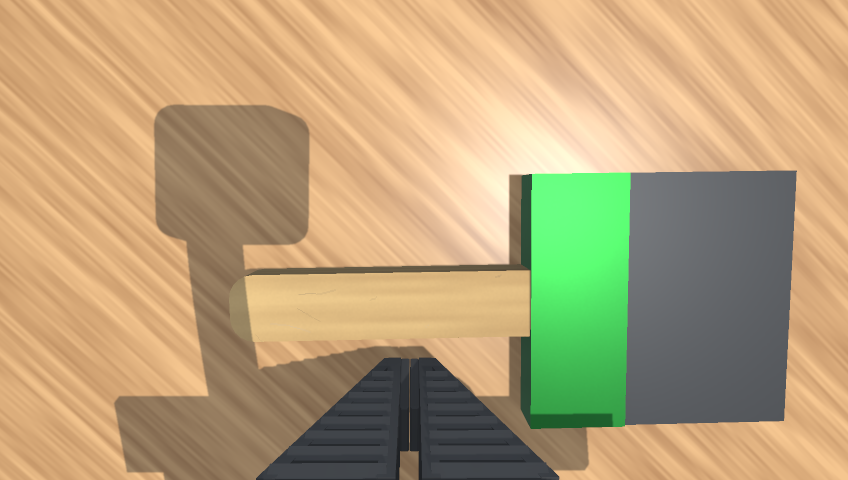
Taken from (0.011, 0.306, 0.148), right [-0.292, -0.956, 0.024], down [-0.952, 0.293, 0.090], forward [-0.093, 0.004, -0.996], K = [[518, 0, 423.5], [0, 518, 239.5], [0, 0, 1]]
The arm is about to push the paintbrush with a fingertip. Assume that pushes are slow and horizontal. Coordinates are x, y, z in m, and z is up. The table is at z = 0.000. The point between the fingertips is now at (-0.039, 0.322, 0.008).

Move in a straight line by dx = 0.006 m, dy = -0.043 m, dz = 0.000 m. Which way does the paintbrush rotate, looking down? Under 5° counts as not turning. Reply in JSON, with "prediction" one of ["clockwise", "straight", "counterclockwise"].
{"prediction": "straight"}

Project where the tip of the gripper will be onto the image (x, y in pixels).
(552, 313)

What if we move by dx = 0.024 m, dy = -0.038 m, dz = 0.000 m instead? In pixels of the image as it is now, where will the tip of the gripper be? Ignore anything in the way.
(517, 255)

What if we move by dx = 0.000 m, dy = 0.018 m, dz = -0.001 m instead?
(348, 397)
